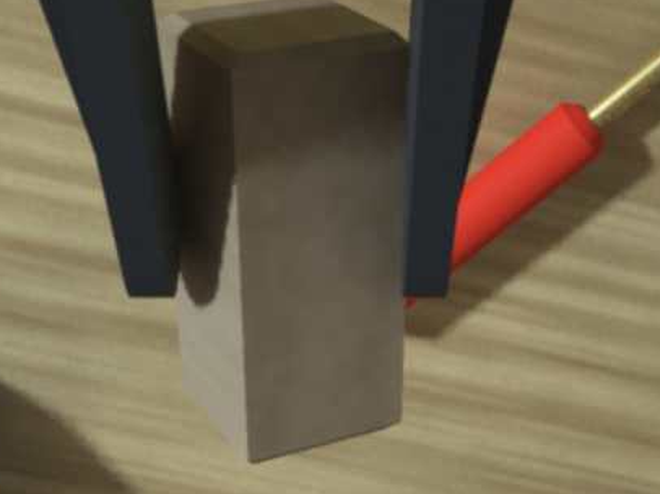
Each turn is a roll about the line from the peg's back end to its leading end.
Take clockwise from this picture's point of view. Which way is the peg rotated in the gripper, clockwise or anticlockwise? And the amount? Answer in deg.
27° anticlockwise
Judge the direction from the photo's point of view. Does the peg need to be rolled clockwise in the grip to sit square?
yes
